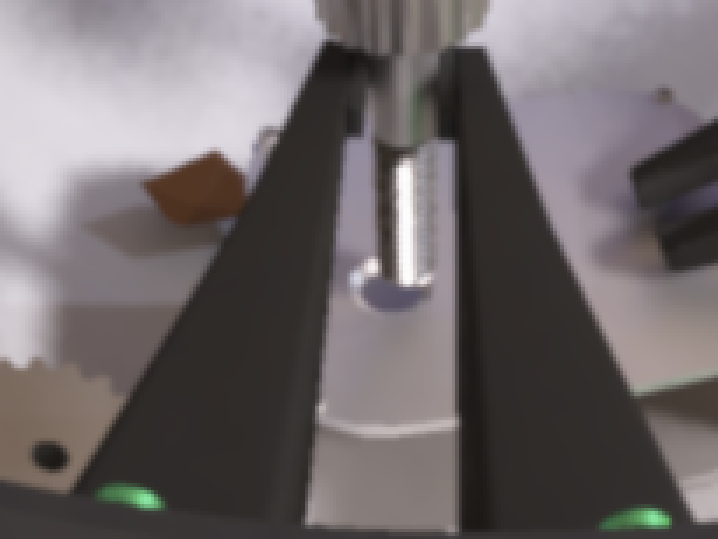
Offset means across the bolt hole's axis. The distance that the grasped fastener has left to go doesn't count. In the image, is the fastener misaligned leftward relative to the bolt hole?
No
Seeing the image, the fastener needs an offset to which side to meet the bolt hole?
The left
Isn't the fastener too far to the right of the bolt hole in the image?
Yes
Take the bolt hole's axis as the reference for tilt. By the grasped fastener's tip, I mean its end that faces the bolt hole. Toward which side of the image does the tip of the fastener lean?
Right
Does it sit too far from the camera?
No.
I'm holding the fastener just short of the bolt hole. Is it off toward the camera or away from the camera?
It's off toward the camera.
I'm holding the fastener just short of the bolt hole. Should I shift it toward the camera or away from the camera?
I should shift it away from the camera.
